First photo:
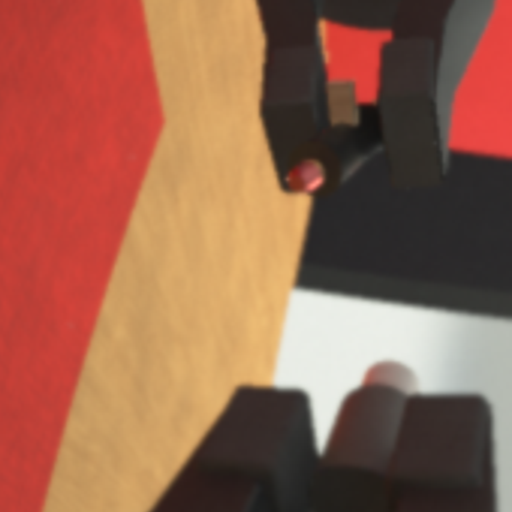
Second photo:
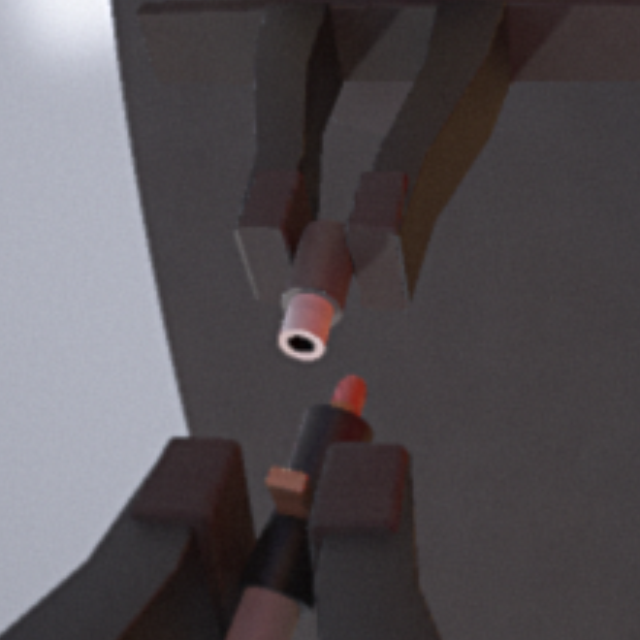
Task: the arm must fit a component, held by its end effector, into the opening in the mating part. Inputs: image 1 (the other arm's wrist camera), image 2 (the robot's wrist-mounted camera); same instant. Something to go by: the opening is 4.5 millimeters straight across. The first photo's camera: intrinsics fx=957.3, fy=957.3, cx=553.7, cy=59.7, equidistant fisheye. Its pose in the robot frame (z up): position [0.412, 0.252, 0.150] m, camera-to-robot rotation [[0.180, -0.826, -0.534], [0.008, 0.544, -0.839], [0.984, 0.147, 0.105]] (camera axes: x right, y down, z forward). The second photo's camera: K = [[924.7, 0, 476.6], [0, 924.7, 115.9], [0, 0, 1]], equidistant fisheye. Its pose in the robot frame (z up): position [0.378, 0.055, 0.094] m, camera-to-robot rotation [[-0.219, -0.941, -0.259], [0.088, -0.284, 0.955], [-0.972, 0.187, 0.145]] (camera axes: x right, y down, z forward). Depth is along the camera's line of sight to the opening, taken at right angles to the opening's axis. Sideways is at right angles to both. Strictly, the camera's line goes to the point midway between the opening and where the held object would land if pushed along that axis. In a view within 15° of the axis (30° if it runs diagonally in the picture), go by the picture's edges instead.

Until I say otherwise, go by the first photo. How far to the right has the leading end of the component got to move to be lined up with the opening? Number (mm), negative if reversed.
23.2
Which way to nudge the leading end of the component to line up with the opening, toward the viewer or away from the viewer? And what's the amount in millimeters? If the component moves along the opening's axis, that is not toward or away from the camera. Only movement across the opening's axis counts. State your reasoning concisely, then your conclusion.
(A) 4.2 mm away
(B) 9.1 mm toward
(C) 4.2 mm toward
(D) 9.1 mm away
The first photo: leading end at (297, 184), opening at (391, 384)
The second photo: leading end at (355, 381), opening at (301, 344)
Let g be the gap along the axis, d the offset away from the first photo's camera, and s the offset to the right in the first photo
s ≈ -23.2 mm
In the first photo it looks 22.5 mm out along the axis: 0.56 g - 0.82 d - 0.14 s = 22.5
In the second photo it looks 2.6 mm out along the axis: 0.8 g + 0.39 d + 0.46 s = 2.6
Solving: g = 21.0 mm, d = -9.1 mm
=> D
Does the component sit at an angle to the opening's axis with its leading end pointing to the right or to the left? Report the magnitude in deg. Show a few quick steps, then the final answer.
Leading end at (297, 184)
30 mm back along its center line: (366, 128)
If it were straight, that would be at (343, 123)
The difference has a component of 22.4 px to the right
At about 5.86 px/mm, that's 22.4 / 5.86 = 3.8 mm
Its tail end leans asin(3.8 / 30) = 7° that way, so its leading end points to the left
=> 7° left
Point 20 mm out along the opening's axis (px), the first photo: (414, 312)
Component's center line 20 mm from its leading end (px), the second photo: (304, 517)
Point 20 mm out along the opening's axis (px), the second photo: (272, 448)
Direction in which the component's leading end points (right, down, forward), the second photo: [0.22, -0.61, 0.76]
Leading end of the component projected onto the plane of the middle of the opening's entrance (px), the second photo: (382, 264)
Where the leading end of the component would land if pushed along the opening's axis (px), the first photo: (252, 243)
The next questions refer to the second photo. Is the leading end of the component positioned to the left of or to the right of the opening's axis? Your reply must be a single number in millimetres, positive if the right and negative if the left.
8.7
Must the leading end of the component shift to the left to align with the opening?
Yes
